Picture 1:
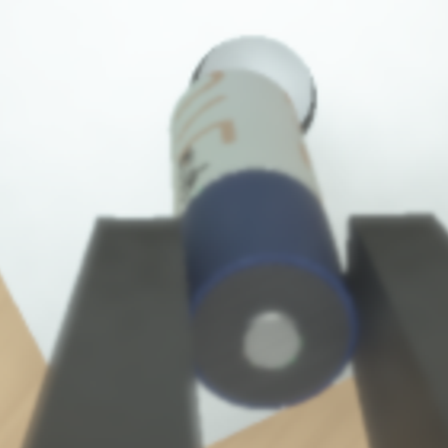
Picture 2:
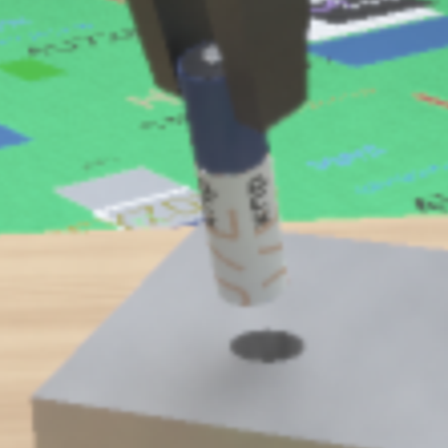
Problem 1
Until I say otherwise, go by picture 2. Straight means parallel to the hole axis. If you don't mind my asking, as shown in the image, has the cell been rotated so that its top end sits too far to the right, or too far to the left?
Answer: Its top end sits 7° too far to the left.
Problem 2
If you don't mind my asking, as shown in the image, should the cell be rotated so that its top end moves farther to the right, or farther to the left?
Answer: Its top end should move 7° farther to the right.
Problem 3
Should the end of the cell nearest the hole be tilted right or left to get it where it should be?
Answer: left
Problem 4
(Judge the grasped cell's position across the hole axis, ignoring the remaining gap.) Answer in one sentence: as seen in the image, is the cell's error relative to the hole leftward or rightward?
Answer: Its error is leftward.
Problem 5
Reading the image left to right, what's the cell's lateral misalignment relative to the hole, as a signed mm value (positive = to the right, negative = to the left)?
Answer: -3.1 mm
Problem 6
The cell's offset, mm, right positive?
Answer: -3.1 mm
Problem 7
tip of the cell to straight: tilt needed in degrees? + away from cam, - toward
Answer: -15°
